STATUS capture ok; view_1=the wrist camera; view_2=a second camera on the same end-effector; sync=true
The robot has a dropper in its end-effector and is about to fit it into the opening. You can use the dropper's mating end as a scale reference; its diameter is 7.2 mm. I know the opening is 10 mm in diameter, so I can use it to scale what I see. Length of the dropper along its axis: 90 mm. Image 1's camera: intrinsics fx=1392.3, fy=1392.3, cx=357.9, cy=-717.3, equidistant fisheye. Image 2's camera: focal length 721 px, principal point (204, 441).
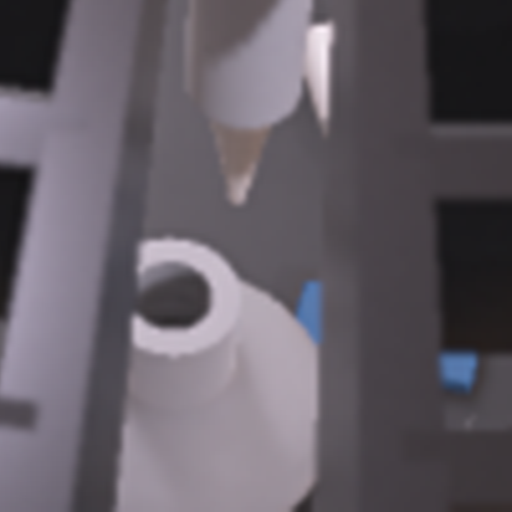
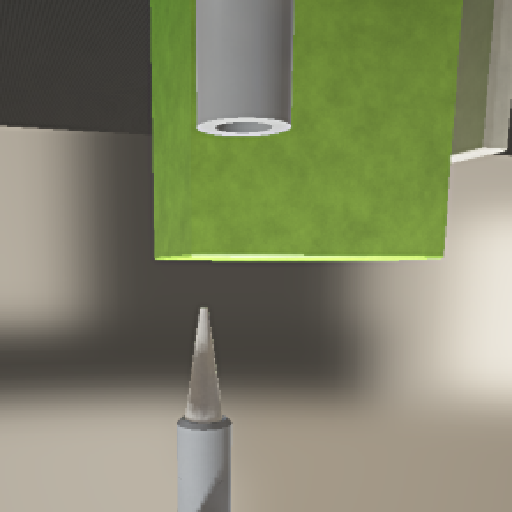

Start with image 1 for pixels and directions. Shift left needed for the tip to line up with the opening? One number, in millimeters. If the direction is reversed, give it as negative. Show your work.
Tip at (236, 197), opening at (171, 295)
Gap along the axis ≈ 30.9 mm
Pushed straight in, it lands at (229, 306)
Its miss has a component of 57.8 px right
Scale that way ≈ 8.38 px/mm
Offset = 57.8 / 8.38 = 6.9 mm
Answer: 6.9
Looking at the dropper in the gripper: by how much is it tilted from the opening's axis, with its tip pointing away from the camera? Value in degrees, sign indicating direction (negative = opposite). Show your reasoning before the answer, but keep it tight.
If it were straight, the dropper would be seen about 27° from end-on
It's seen about 31° from end-on
Its rear end leans 31 - 27 = 4° away from the camera, so its tip points toward the camera
Answer: -4
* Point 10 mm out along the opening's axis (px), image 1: (171, 264)
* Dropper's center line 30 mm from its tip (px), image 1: (248, 31)
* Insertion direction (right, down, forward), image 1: [-0.09, 0.90, 0.42]
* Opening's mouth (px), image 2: (243, 127)
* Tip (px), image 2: (204, 307)
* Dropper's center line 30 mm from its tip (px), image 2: (204, 463)
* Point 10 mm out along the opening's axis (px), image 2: (243, 188)
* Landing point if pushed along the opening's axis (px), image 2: (203, 126)
